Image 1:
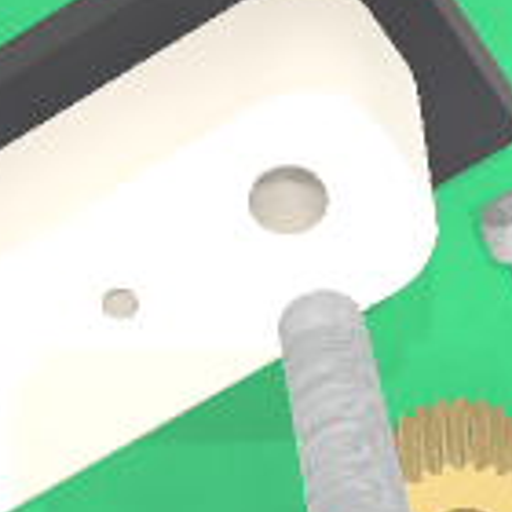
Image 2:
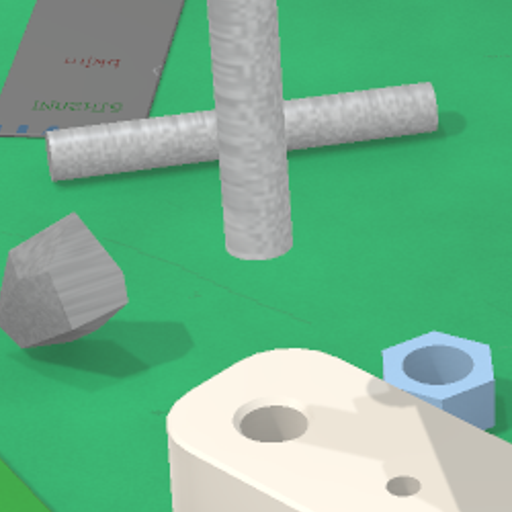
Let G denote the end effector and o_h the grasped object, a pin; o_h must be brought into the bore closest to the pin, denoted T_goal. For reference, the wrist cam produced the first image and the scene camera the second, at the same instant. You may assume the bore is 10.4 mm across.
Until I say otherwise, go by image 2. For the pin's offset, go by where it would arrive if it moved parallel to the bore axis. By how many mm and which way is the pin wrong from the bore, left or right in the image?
1 mm left

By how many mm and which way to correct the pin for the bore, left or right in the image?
1 mm right

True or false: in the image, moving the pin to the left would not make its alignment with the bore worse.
False

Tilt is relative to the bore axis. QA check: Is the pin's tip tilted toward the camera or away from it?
The tip is tilted 5° toward the camera.

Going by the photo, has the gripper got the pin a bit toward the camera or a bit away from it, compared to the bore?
A bit away from the camera, 4 mm.
